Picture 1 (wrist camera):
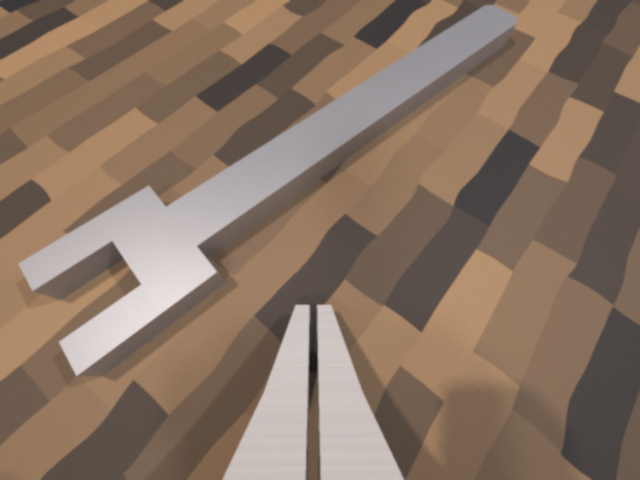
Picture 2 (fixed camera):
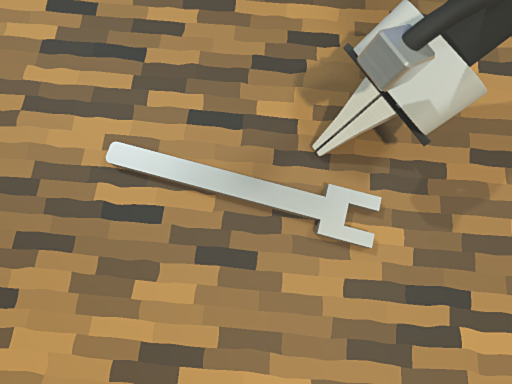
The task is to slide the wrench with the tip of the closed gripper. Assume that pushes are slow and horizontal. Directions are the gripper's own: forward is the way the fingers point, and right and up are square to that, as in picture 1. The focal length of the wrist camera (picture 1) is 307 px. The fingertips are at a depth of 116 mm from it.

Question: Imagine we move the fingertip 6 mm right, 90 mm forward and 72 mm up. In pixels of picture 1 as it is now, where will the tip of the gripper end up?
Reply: [325, 96]

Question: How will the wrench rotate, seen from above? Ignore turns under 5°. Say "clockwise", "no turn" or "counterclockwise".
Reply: no turn
